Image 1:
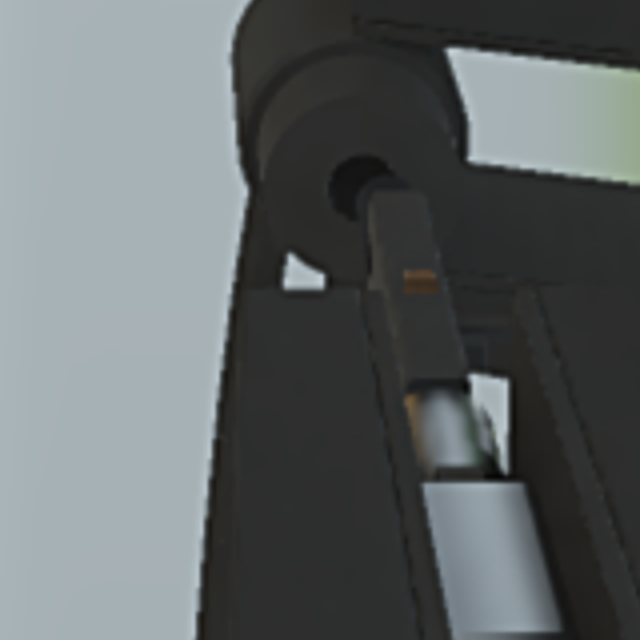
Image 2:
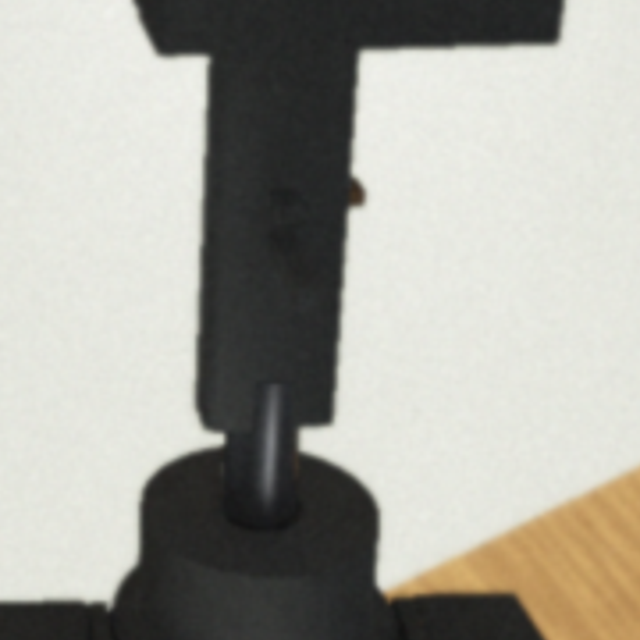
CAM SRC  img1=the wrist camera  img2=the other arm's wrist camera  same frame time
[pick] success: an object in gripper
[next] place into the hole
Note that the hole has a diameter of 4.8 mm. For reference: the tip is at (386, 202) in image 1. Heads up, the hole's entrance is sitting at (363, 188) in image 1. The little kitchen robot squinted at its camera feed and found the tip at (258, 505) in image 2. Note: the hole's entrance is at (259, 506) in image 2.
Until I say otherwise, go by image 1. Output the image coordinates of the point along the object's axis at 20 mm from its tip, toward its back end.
(419, 354)

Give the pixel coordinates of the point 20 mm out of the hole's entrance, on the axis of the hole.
(392, 337)

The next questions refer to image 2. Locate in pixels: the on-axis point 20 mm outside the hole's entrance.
(277, 190)

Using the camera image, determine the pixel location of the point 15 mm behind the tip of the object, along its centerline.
(271, 267)

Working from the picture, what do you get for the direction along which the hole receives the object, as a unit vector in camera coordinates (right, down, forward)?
[-0.01, 0.93, 0.37]

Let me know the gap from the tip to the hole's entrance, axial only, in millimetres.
1.1

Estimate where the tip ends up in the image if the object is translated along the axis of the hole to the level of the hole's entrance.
(257, 522)

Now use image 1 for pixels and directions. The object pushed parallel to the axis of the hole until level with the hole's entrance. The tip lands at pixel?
(385, 194)

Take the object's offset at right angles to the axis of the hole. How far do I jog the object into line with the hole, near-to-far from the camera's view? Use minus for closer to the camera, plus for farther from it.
-0.8 mm

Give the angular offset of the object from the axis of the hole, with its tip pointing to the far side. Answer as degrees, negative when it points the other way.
0
